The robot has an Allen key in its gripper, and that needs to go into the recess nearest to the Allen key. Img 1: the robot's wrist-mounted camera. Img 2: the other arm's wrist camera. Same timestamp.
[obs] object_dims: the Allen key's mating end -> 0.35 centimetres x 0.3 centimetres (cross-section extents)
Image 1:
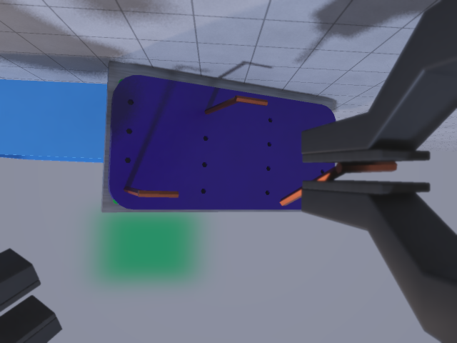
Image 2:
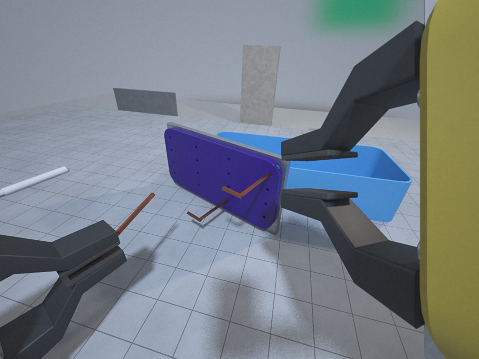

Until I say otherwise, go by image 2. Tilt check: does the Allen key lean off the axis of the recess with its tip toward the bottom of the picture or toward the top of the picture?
Up

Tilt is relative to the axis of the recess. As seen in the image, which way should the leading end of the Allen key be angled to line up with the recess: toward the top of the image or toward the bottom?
bottom

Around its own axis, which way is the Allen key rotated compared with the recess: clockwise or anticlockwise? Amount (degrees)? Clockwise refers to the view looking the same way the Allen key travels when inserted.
Can't tell exactly from this view: somewhere between 3 deg clockwise and 41 deg anticlockwise. A closer look or another angle would help.

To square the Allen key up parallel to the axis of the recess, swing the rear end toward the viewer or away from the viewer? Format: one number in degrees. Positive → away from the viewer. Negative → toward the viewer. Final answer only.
0

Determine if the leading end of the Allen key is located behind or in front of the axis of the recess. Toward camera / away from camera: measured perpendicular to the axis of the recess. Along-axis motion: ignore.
Behind

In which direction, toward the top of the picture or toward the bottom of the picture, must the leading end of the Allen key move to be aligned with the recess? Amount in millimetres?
Down, 2.4 mm
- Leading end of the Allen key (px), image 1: (283, 202)
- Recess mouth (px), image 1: (203, 191)
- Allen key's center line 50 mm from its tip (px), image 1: (344, 167)
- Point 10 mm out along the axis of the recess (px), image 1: (209, 191)
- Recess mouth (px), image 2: (228, 159)
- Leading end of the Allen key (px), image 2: (153, 193)
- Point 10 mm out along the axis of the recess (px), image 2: (222, 162)
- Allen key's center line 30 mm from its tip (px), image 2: (123, 226)
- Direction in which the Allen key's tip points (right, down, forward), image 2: [0.41, -0.66, 0.63]
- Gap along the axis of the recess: 85.8 mm
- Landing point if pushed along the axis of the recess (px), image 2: (226, 157)
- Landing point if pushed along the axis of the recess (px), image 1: (208, 191)
